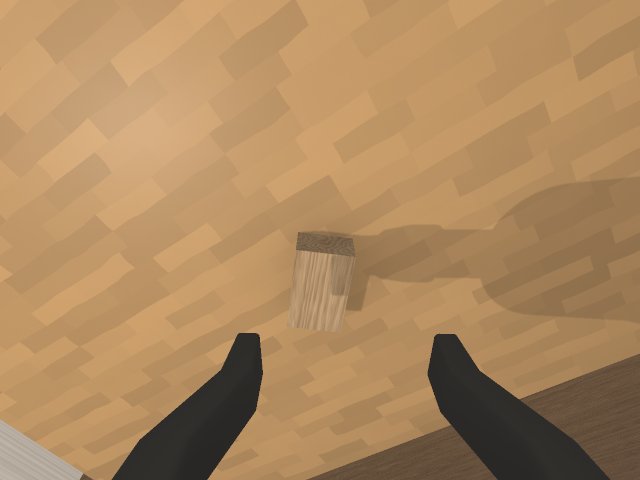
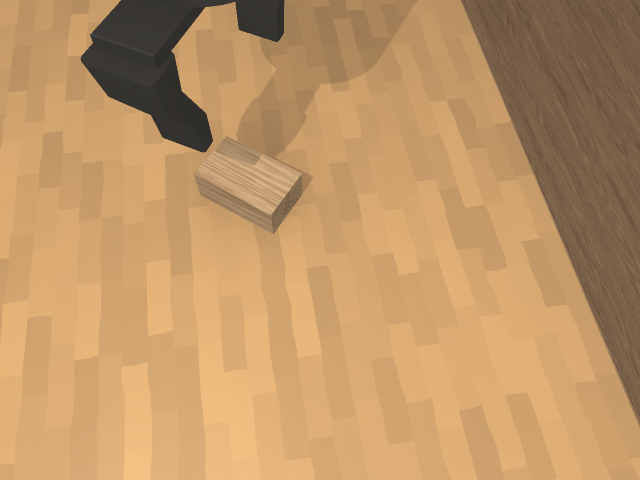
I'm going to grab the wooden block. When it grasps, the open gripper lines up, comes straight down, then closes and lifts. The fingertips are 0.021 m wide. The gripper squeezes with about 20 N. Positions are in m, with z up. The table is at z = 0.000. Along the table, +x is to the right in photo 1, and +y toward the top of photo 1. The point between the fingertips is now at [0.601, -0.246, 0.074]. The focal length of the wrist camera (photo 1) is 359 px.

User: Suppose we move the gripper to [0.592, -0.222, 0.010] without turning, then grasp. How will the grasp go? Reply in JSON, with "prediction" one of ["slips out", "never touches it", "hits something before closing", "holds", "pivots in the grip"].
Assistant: {"prediction": "slips out"}
